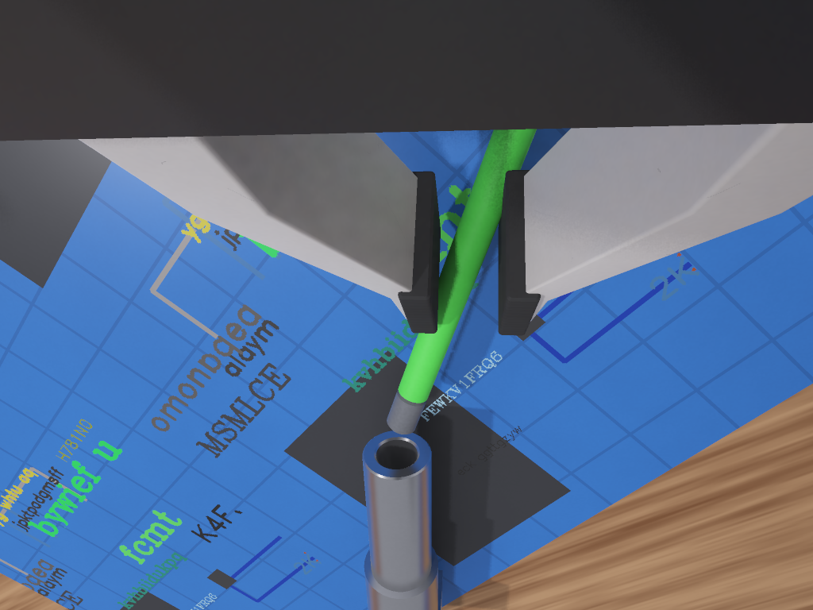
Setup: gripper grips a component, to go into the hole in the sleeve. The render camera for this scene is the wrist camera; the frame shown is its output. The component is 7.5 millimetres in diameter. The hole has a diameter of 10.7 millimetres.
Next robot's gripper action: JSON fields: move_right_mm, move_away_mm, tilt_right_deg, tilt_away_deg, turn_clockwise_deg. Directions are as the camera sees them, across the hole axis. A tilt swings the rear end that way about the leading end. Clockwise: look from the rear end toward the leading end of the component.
{"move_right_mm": -1.0, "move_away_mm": -1.1, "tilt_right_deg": -18, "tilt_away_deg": 1, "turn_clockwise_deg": 0}

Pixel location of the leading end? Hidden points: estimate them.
(400, 426)

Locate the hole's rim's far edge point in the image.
(396, 438)

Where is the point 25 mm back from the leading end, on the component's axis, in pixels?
(431, 345)

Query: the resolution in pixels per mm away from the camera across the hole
2.8

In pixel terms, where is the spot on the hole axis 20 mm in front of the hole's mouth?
(394, 389)

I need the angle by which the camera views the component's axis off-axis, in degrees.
51

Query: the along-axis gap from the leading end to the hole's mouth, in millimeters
7.6

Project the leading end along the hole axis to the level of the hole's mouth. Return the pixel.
(400, 449)
